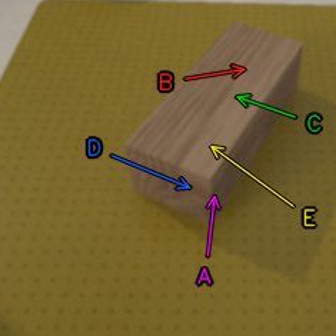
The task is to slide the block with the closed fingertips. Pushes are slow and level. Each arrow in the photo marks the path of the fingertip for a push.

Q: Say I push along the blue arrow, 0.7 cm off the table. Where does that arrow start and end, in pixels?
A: From [111, 155] to [189, 187]

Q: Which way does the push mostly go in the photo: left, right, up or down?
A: right

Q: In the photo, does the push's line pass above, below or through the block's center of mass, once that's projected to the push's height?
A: Below it

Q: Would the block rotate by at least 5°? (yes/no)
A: yes
